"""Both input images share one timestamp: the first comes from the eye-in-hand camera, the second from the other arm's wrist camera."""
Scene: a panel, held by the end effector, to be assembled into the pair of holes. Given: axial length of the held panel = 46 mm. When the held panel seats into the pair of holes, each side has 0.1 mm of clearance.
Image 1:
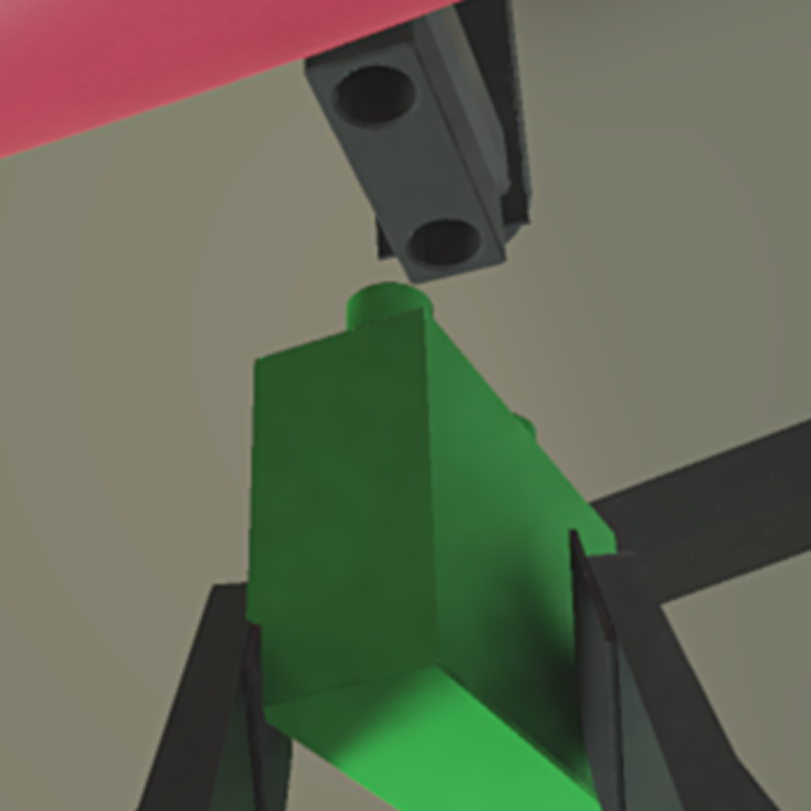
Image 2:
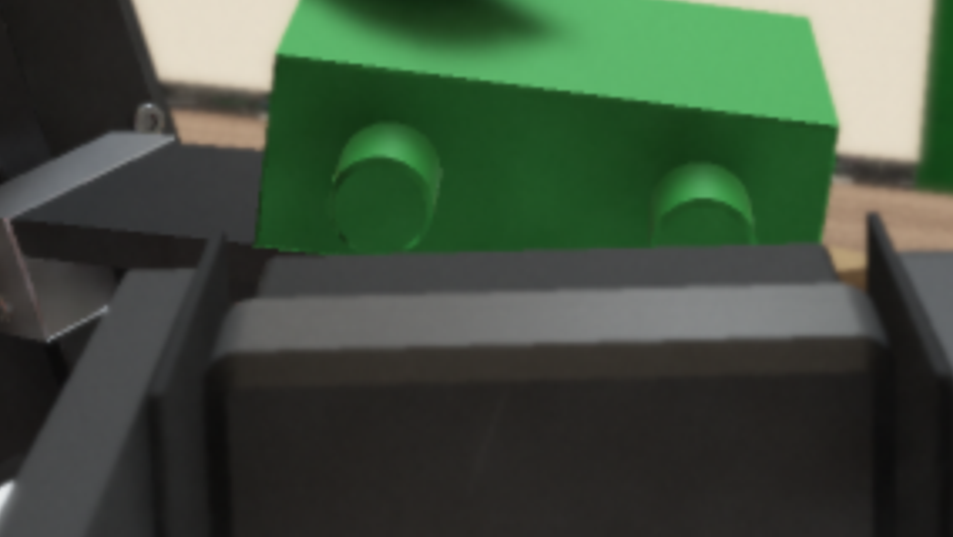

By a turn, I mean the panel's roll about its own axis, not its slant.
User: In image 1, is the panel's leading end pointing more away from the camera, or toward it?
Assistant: away

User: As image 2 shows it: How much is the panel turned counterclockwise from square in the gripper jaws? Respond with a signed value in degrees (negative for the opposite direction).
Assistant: -23.7

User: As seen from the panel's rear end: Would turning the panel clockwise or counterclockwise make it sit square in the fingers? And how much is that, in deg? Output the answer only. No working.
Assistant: 23.7° clockwise

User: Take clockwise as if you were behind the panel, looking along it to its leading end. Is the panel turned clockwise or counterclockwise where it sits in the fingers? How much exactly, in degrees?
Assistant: 23.7° counterclockwise

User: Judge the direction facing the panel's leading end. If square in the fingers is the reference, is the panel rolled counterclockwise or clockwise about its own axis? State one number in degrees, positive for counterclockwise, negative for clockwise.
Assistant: -23.7
